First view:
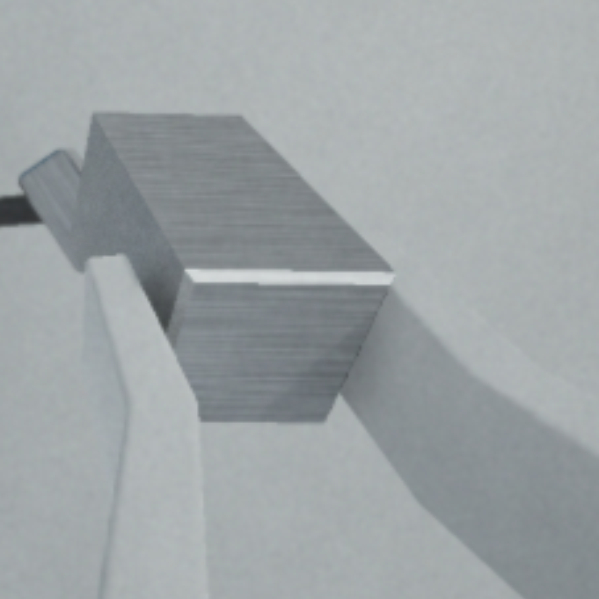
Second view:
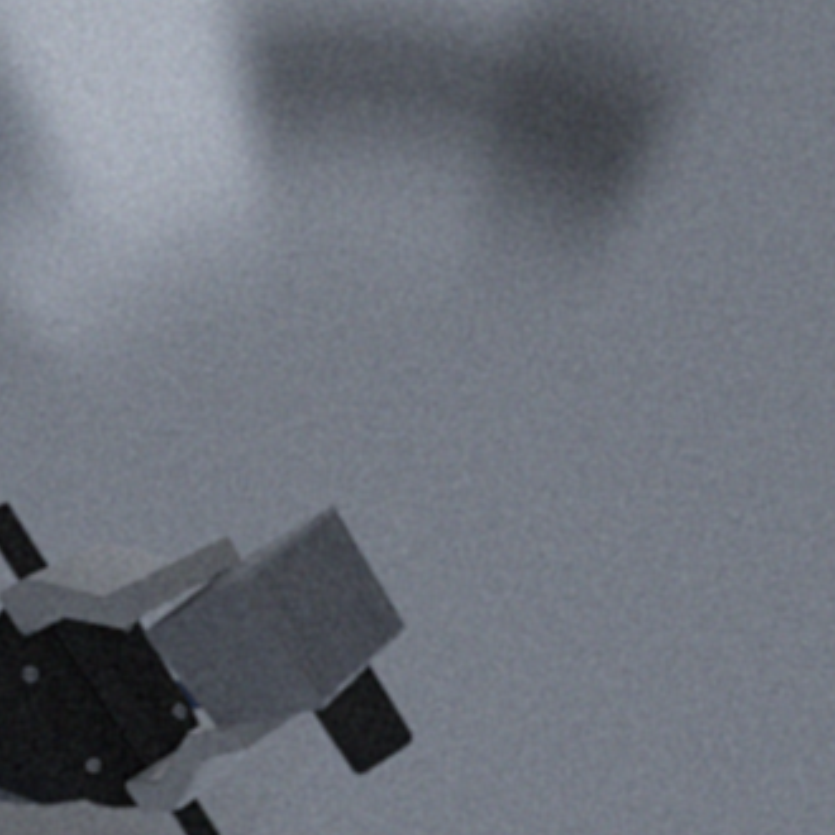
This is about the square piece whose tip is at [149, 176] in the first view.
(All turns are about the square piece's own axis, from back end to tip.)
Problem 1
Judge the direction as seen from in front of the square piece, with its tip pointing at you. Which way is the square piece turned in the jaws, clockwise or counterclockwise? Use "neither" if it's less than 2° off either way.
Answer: counterclockwise
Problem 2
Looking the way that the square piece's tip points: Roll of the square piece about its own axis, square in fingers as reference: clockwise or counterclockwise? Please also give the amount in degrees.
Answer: 8° clockwise
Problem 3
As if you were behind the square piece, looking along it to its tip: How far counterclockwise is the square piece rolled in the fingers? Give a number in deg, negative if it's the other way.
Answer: -8
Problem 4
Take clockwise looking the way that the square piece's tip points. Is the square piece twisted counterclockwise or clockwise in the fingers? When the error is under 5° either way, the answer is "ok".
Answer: clockwise
